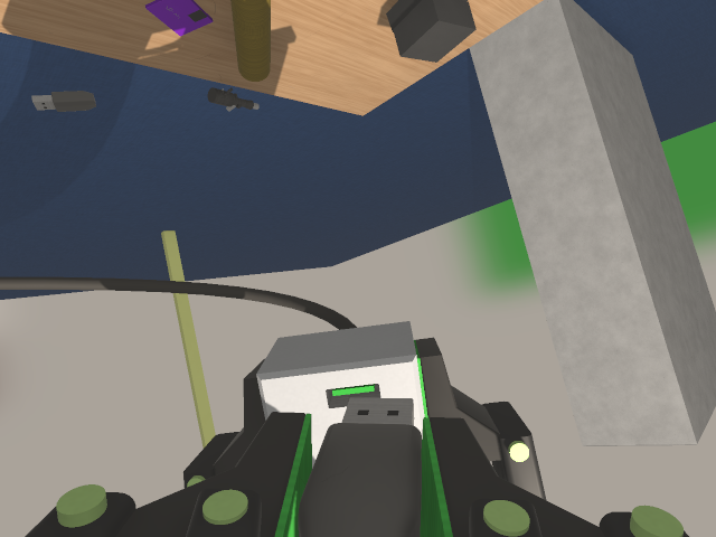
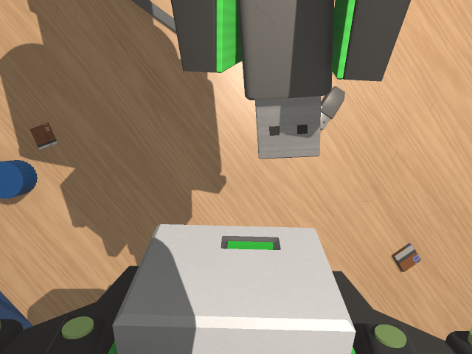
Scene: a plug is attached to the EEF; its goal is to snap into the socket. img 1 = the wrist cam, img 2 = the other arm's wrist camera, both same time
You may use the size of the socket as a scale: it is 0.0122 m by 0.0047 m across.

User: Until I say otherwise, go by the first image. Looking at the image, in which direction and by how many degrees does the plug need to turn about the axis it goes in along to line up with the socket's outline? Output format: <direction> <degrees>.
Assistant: counterclockwise 5.0
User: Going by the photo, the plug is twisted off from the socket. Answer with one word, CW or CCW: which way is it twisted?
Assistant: CW
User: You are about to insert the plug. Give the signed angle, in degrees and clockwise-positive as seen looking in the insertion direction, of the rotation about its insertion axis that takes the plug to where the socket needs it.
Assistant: -5.0°
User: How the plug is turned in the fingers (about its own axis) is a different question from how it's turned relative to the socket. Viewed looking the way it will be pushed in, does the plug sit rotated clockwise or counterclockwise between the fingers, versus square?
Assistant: counterclockwise
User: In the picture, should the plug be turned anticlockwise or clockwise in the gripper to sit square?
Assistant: clockwise
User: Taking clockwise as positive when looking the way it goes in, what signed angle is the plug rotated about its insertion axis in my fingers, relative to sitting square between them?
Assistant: -4.7°
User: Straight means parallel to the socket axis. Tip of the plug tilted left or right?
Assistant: Right
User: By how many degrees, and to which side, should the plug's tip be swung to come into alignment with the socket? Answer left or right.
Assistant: 5.8 degrees, left
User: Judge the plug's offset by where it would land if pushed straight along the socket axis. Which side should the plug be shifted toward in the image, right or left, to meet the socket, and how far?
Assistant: Left, 6.0 mm
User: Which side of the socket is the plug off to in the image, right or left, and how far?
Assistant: Right, 6.0 mm
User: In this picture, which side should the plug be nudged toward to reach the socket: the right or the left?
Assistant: It should be nudged toward the left.
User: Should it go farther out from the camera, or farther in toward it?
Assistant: Farther out from the camera, 6.7 mm.
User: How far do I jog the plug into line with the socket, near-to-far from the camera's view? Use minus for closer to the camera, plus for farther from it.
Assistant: +6.7 mm
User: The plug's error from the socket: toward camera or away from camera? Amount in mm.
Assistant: Toward camera, 6.7 mm.
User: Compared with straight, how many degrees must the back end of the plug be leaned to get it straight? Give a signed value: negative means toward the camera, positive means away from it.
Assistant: -2.1°
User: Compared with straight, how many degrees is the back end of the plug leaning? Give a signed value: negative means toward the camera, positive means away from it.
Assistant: +2.1°
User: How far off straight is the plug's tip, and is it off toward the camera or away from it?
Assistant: 2.1°, toward the camera
